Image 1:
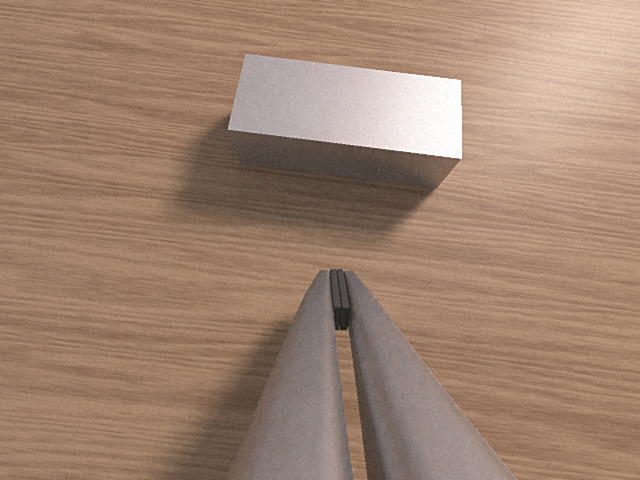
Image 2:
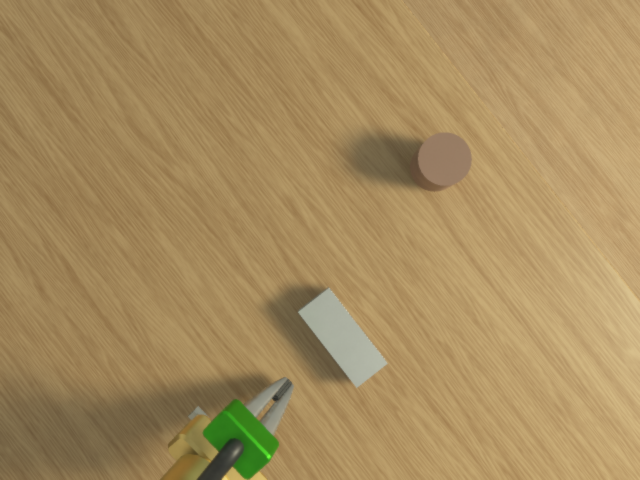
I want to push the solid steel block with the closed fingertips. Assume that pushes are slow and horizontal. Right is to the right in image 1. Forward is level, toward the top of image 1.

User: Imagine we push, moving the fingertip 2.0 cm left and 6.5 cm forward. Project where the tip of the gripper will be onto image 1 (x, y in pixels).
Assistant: [287, 129]

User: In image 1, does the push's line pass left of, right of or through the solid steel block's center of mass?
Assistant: Left of it

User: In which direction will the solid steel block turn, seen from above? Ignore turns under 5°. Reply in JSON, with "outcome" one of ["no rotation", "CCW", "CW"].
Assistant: {"outcome": "CW"}

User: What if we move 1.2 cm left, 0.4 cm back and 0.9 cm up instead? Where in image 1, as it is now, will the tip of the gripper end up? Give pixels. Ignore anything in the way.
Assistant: [304, 284]

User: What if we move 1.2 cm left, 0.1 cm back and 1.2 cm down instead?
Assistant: [304, 286]
